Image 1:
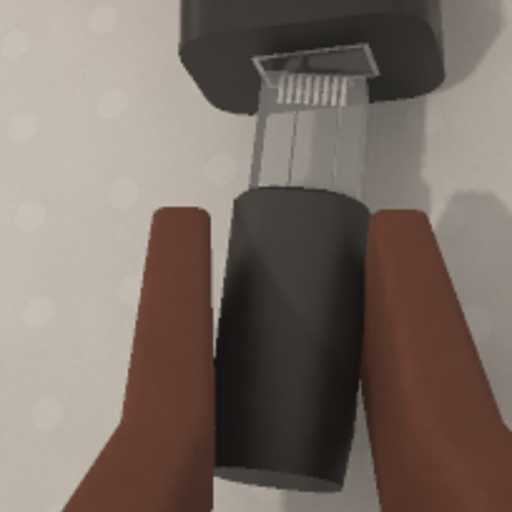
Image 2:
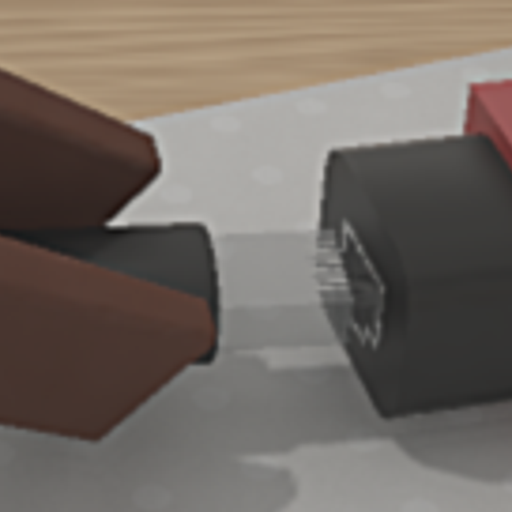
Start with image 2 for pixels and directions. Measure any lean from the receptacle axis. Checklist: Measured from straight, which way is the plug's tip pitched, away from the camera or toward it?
The tip is pitched 5° toward the camera.

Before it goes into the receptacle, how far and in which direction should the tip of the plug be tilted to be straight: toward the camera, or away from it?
5° away from the camera

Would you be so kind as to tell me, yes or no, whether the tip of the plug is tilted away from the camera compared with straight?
No

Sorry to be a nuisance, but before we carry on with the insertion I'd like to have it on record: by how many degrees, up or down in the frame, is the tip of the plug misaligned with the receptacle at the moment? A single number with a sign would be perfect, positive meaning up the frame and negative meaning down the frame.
-4°

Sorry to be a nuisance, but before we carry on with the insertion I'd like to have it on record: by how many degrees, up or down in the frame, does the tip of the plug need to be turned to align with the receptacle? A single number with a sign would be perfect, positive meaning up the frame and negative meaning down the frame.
+4°

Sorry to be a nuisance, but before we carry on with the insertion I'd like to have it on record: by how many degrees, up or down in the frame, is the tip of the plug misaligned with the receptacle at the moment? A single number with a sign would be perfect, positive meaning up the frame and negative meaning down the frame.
-4°
